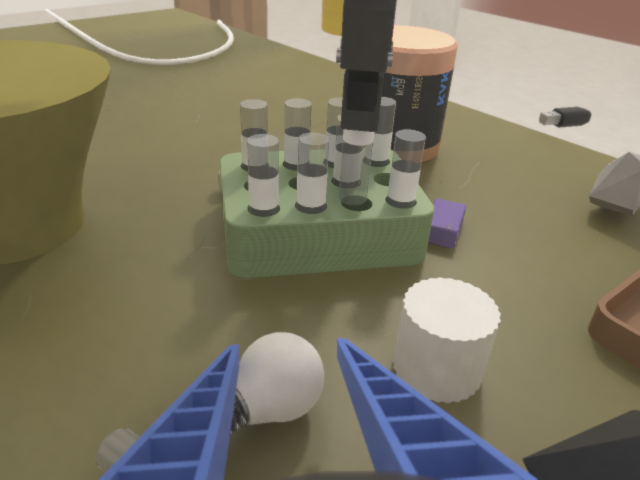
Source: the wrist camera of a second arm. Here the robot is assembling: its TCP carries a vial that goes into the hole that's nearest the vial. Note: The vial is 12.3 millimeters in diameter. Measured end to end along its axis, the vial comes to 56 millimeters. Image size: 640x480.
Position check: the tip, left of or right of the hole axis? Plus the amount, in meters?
Left, 0.0019 m
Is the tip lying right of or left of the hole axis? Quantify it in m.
Left, 0.0019 m
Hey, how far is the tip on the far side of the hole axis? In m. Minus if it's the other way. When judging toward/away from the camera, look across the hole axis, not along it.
0.0006
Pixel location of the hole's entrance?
(356, 203)
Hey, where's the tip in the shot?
(352, 199)
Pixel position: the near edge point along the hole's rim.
(356, 211)
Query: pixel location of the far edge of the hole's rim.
(357, 195)
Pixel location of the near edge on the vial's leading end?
(352, 205)
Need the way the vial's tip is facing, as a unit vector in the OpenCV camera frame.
[-0.05, 0.83, 0.56]
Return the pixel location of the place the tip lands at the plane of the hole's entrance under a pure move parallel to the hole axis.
(352, 202)
